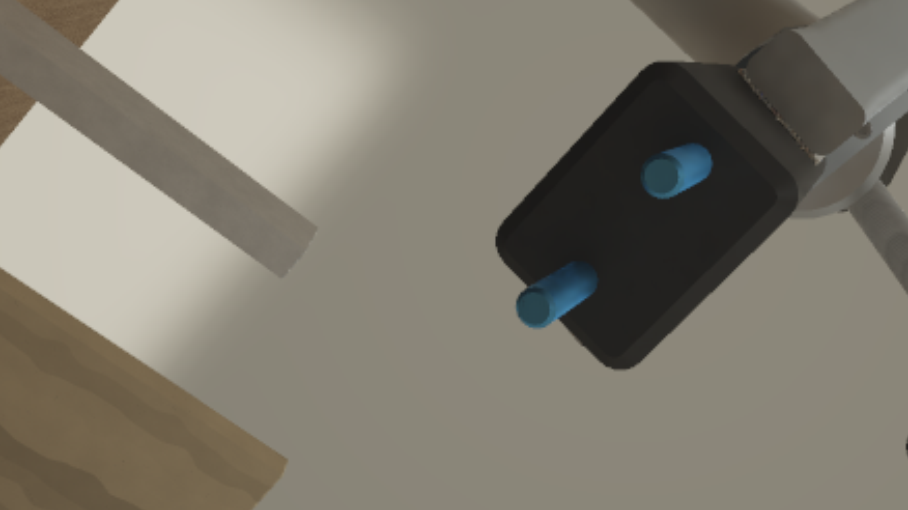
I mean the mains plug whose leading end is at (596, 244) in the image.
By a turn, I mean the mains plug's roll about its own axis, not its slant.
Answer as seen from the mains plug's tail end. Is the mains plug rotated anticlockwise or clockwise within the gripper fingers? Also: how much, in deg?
5° clockwise
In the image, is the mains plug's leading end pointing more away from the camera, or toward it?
Toward
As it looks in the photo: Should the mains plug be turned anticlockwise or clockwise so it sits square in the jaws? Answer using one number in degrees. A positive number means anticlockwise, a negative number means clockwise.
-5
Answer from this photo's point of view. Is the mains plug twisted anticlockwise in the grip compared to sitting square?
Yes
